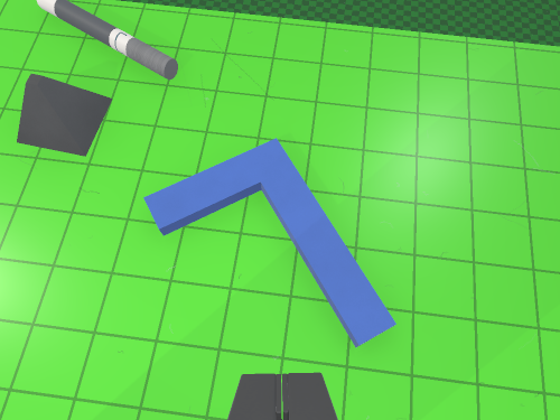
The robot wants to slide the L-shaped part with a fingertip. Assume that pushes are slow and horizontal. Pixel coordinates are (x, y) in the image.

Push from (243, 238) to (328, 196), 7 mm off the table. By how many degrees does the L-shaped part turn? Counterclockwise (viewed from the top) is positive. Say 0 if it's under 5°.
0
